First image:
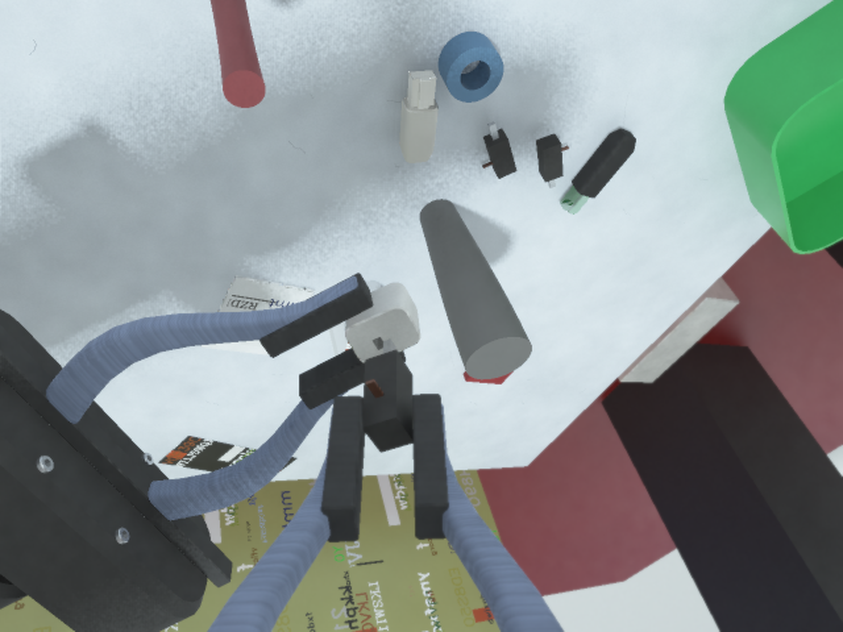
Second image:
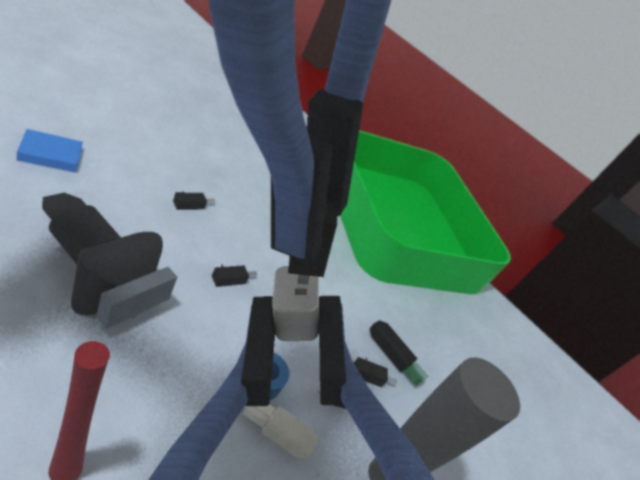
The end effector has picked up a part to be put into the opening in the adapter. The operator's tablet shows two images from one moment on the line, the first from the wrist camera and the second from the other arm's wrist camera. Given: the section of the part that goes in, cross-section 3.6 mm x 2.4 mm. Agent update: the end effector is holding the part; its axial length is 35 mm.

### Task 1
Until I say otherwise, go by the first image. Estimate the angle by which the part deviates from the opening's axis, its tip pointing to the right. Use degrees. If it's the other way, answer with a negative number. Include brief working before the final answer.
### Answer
Tip at [389, 343]
30 mm back along its center line: [388, 421]
If it were straight, that would be at [392, 406]
The difference has a component of 4.7 px to the left
At about 3.86 px/mm, that's 4.7 / 3.86 = 1.2 mm
Its tail end leans asin(1.2 / 30) = 2° that way, so its tip points to the right
Final answer: 2
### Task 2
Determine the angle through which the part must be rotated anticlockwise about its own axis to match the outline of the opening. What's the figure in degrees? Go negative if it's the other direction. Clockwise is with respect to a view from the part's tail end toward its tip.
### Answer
2
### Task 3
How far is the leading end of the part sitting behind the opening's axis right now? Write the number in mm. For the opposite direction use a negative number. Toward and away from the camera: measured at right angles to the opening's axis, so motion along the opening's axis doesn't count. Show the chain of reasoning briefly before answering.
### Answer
The first image: tip at [389, 343], opening at [379, 343]
The second image: tip at [302, 281], opening at [300, 291]
Let g be the gap along the axis, d the offset away from the first image's camera, and s the offset to the right in the first image
s ≈ 3.1 mm
In the first image it looks 0.1 mm out along the axis: 0.53 g + 0.84 d - 0.01 s = 0.1
In the second image it looks 3.4 mm out along the axis: 0.66 g - 0.36 d + 0.66 s = 3.4
Solving: g = 1.6 mm, d = -0.8 mm
Final answer: -0.8
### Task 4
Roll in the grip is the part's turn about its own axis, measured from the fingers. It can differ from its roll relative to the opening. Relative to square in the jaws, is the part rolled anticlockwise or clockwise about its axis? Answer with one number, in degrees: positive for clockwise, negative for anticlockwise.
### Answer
-23
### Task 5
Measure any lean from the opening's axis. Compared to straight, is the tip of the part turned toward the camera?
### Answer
Yes
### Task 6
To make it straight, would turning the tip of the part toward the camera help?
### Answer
No
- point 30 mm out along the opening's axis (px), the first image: [380, 405]
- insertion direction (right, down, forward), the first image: [-0.07, -0.50, 0.86]
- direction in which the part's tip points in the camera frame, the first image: [-0.03, -0.65, 0.76]
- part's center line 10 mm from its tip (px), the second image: [306, 262]
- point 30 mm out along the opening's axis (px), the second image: [297, 222]
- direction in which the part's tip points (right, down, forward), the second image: [-0.15, 0.65, 0.75]
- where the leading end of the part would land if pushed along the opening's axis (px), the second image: [302, 284]
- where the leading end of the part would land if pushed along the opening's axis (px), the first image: [389, 340]
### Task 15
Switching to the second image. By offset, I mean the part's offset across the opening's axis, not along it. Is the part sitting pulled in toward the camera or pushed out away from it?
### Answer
Pushed out away from the camera, 3.1 mm.
